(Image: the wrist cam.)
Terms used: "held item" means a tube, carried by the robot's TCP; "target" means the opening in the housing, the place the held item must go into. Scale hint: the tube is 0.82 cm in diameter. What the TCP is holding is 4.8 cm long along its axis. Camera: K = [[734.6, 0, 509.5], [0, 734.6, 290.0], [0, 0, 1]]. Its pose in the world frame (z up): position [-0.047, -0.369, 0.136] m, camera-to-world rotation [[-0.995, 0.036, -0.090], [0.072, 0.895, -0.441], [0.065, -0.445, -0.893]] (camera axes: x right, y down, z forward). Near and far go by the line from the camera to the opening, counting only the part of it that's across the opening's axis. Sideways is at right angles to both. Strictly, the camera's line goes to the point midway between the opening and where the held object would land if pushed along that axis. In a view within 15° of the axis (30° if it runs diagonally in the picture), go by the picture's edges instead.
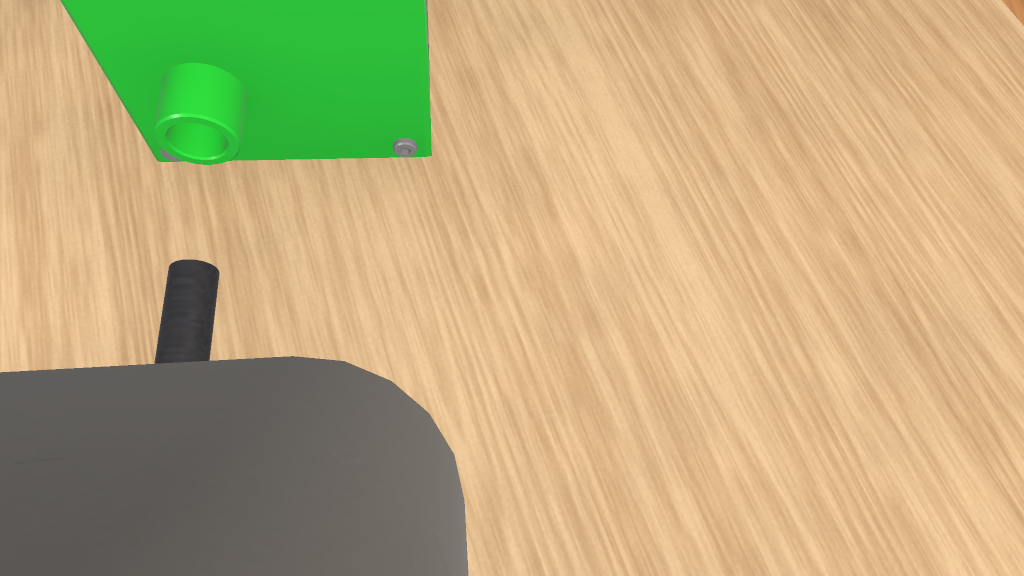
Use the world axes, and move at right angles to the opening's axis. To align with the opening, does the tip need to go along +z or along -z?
+z
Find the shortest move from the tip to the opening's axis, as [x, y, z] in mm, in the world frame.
[-0.2, 0.0, 7.0]
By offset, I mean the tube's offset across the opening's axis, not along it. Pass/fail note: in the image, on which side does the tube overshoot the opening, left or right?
Right
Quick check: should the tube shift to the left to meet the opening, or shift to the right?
It should shift to the left.
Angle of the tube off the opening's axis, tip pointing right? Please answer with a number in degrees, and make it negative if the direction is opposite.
0
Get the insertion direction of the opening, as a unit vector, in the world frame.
[0.00, -1.00, 0.00]
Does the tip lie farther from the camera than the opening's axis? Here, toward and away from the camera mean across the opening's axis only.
yes
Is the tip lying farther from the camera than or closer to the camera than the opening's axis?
farther
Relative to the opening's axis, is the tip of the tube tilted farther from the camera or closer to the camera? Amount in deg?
0 deg
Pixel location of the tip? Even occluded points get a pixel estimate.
[194, 270]
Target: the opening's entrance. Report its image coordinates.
[197, 142]
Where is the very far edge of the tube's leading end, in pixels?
[192, 281]
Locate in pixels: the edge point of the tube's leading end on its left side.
[168, 267]
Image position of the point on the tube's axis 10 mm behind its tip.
[187, 323]
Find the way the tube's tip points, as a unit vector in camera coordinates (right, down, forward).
[-0.08, -0.89, 0.45]
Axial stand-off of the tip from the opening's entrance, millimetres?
22 mm
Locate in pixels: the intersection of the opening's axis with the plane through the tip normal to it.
[182, 250]
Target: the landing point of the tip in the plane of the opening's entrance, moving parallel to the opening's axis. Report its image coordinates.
[208, 165]
